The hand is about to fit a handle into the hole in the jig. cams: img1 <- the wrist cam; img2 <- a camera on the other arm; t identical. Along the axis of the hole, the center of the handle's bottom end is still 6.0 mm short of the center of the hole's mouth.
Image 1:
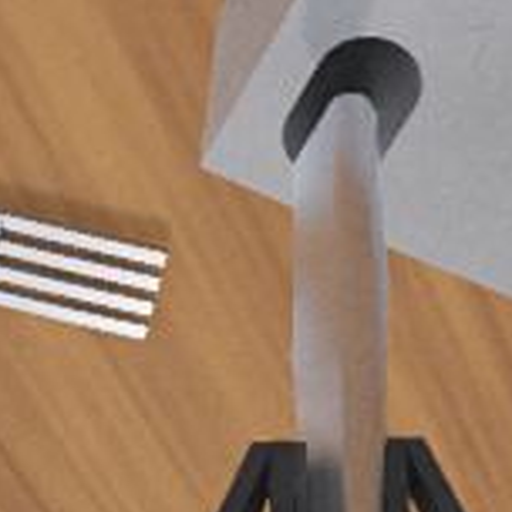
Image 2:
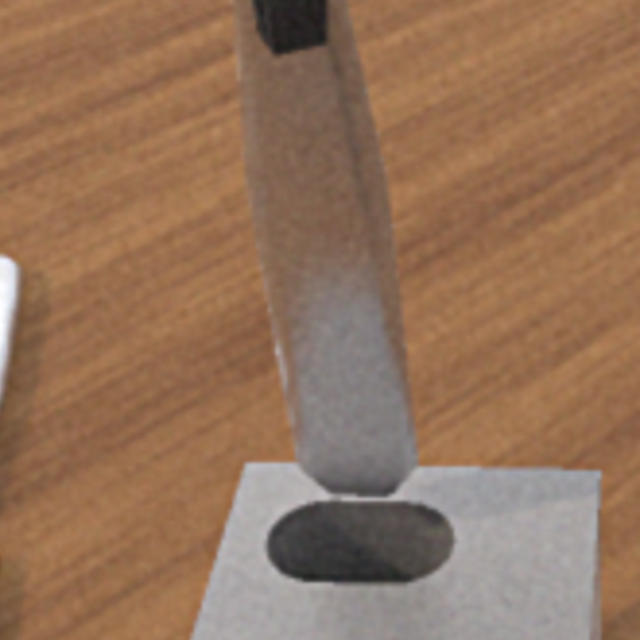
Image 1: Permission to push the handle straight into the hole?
Yes. It's lined up and straight, so push it straight in.
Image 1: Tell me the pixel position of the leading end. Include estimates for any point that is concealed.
[333, 124]
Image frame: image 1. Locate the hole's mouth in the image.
[351, 111]
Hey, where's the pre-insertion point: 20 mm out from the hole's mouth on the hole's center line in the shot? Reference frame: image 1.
[356, 198]
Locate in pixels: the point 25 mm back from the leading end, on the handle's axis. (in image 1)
[337, 242]
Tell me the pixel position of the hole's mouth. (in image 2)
[360, 541]
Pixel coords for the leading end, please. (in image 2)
[361, 486]
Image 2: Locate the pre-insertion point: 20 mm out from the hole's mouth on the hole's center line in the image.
[339, 407]
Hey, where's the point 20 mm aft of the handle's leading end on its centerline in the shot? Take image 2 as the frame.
[341, 346]
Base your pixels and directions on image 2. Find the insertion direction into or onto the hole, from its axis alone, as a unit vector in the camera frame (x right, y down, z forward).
[0.01, 0.73, 0.68]
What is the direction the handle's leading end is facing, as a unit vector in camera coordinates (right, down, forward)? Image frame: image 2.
[0.01, 0.73, 0.68]
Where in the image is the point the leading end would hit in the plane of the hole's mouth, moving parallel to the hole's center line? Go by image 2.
[367, 524]
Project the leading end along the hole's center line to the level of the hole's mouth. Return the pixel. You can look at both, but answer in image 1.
[333, 99]
